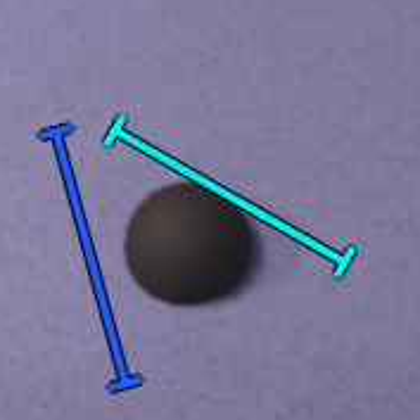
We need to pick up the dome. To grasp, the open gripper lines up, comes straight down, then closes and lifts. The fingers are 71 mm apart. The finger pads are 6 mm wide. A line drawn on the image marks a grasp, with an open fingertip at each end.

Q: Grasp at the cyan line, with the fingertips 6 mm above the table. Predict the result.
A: It slips out as the fingers close.
